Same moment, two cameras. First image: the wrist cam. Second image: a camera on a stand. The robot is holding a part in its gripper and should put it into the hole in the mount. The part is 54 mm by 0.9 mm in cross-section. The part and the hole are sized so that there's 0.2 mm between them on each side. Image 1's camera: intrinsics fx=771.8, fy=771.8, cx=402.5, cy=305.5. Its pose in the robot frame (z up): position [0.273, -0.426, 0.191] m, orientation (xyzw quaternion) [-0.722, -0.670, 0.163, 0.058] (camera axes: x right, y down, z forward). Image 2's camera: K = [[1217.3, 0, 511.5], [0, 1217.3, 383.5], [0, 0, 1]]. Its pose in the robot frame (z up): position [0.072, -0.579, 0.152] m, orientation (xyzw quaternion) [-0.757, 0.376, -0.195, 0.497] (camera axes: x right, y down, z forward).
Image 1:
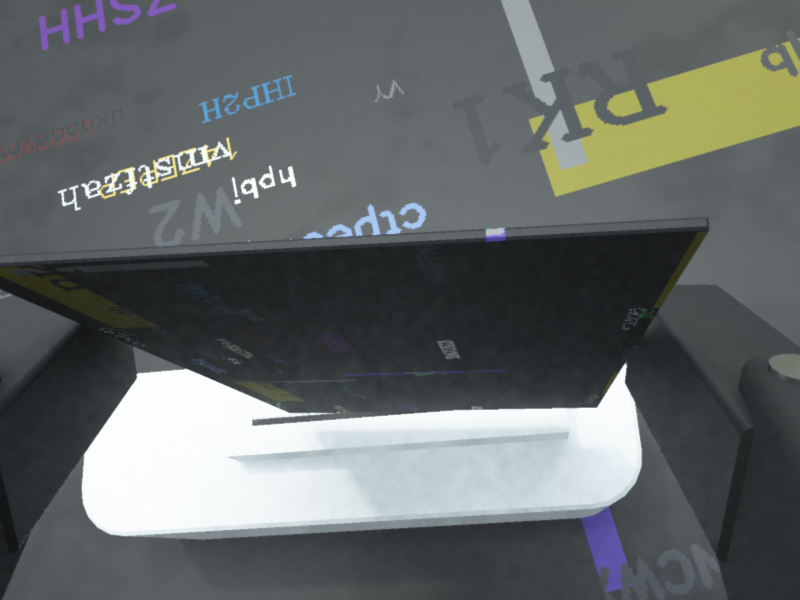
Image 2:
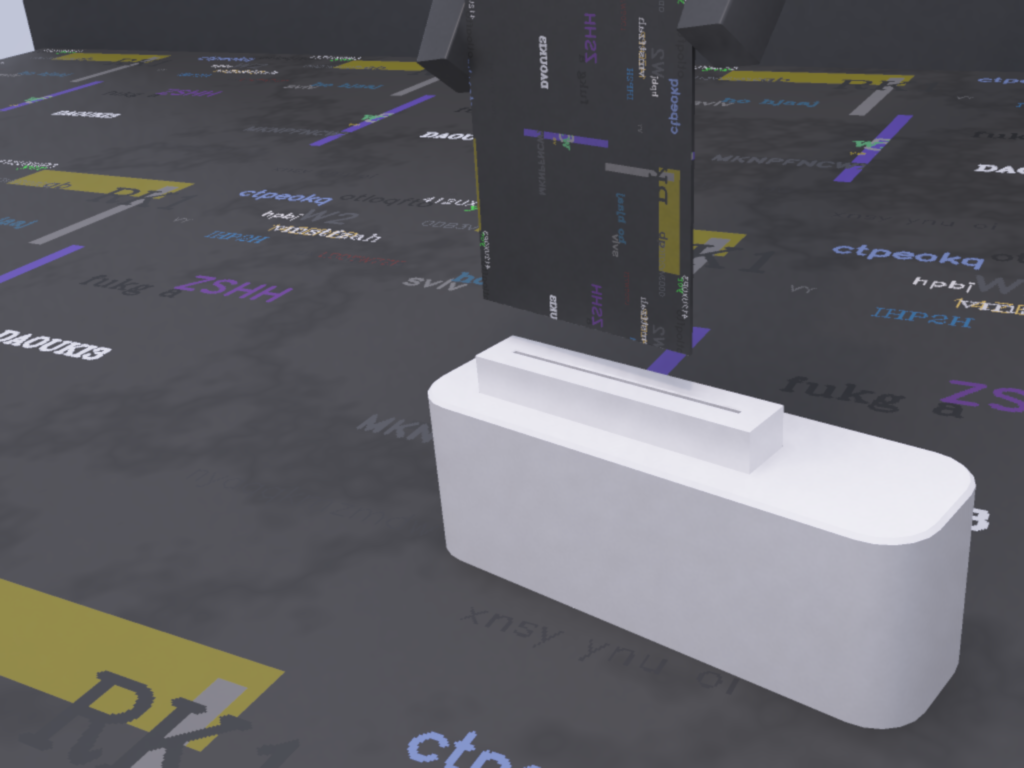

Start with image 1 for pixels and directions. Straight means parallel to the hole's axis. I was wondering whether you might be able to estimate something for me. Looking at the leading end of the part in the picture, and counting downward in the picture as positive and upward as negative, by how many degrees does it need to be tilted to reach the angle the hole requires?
+3°
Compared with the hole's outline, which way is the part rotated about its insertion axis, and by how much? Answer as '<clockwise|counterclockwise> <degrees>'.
clockwise 3
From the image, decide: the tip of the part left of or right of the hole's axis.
Right
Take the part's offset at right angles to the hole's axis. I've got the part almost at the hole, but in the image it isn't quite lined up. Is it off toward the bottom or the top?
bottom
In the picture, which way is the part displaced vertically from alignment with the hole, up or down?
Down
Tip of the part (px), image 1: (439, 408)
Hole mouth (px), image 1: (389, 411)
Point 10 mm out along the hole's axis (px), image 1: (380, 402)
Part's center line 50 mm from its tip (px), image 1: (390, 350)
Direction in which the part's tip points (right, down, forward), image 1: [0.16, 0.26, 0.95]
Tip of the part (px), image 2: (580, 325)
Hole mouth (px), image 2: (619, 379)
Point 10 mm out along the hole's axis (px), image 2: (617, 332)
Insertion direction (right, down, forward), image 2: [0.08, 0.90, 0.43]
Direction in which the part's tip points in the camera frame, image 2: [0.05, 0.92, 0.40]
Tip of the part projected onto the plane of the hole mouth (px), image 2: (583, 364)
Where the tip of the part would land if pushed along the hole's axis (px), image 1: (444, 416)
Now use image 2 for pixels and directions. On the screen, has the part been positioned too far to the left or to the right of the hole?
It has been positioned too far to the left.
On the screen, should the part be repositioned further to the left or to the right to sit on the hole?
It should be repositioned further to the right.
